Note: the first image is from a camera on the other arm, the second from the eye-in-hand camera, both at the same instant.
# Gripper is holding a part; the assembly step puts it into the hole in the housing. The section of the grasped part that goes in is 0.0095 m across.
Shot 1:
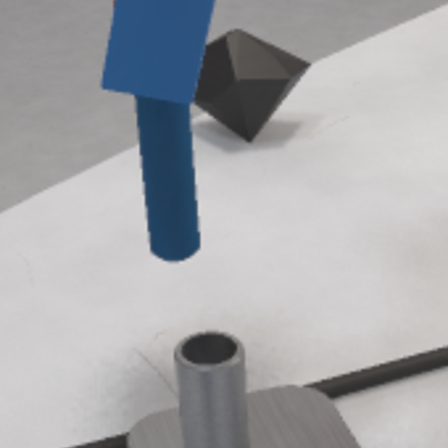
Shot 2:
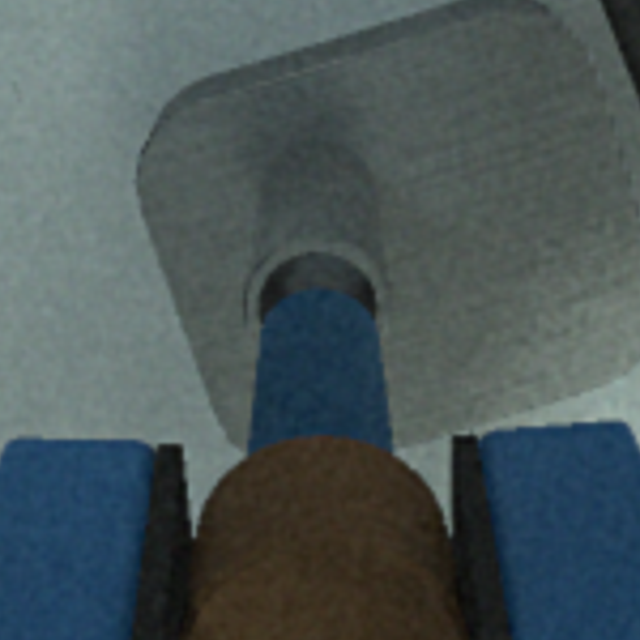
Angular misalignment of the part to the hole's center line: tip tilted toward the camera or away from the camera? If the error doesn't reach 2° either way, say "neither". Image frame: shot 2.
neither
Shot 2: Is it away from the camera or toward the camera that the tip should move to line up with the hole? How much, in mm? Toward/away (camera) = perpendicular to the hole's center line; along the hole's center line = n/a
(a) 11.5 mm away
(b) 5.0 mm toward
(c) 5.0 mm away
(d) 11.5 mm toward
c
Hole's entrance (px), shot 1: [209, 349]
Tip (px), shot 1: [176, 252]
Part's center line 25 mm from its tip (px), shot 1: [164, 128]
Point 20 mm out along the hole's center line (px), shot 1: [203, 260]
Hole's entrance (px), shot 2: [317, 307]
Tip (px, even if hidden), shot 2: [319, 339]
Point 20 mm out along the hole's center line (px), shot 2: [317, 388]
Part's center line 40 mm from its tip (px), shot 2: [322, 575]
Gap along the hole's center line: 21.5 mm
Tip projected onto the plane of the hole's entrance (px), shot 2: [319, 257]
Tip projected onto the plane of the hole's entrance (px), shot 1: [183, 349]
